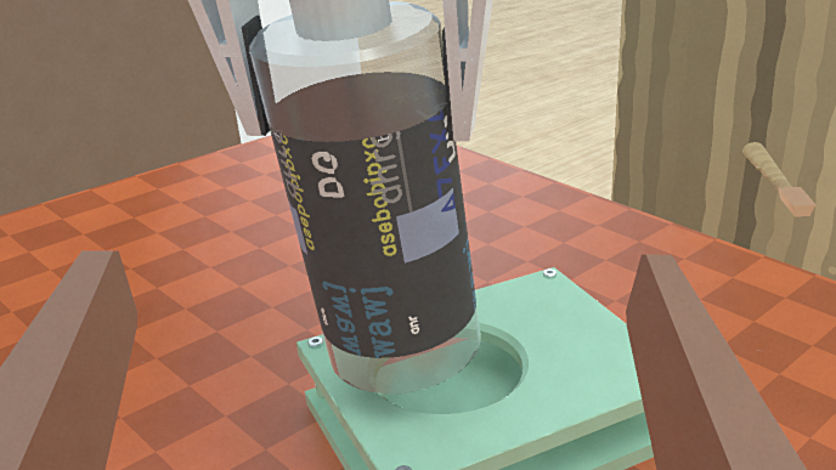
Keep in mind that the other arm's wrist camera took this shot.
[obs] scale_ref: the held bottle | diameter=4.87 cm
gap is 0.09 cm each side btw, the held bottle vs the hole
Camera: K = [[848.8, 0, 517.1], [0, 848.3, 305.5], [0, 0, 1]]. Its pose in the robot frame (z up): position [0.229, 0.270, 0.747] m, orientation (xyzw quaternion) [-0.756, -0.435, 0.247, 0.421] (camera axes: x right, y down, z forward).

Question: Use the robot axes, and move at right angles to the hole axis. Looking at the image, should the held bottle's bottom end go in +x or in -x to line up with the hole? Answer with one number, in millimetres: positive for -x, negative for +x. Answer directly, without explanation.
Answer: 0.7

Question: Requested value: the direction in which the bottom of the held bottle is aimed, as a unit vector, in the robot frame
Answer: [-0.01, 0.09, -1.00]

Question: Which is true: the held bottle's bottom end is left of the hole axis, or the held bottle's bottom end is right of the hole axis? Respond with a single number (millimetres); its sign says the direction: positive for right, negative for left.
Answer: -13.4

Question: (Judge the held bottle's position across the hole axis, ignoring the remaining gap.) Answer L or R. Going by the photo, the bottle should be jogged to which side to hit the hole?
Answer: R

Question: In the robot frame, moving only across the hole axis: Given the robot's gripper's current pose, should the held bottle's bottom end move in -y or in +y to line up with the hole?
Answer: +y

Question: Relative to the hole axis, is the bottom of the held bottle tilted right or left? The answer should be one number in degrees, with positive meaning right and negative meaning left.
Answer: 4.4

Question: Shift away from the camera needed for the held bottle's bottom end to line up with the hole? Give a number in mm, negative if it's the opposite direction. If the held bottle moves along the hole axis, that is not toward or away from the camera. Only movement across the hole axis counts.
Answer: 6.2

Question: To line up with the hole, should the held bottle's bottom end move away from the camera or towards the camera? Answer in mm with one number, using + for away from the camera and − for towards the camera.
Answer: 6.2

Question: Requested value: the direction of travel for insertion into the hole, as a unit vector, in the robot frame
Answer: [0.00, 0.00, -1.00]

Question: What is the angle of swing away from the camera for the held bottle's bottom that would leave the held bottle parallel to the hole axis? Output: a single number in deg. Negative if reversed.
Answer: -2.7

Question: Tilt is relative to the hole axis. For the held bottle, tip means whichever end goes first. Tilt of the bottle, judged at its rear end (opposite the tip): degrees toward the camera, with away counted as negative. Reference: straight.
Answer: 2.7°
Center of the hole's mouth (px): (448, 363)
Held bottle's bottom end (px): (406, 348)
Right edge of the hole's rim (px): (522, 357)
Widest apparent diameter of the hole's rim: 149 px
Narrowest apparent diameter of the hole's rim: 86 px
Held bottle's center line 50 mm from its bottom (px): (380, 212)
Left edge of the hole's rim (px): (373, 369)
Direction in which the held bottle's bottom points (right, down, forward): [0.08, 0.82, 0.57]
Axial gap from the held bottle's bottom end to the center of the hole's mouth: 11.6 mm
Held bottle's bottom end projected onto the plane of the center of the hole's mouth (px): (409, 377)
